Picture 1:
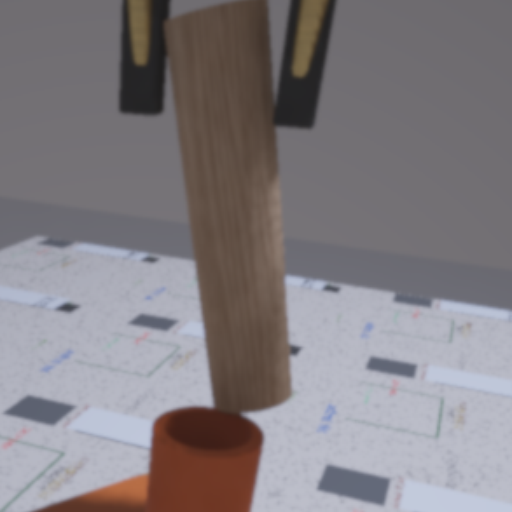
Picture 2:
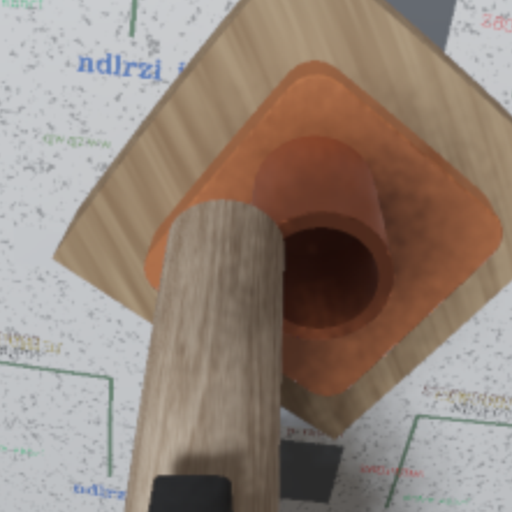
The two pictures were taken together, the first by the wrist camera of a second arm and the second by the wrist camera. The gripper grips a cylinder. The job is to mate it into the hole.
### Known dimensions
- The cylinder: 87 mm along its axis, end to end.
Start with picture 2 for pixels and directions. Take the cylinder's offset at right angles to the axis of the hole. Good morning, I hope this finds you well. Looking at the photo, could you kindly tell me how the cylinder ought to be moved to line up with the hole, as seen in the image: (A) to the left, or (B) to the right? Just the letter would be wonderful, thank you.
B
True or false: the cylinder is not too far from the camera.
True
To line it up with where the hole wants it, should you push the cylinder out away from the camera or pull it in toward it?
Push out
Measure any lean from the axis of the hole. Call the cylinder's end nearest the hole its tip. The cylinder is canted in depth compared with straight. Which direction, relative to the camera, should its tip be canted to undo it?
Away from the camera
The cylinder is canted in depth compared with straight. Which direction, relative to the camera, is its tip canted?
Toward the camera
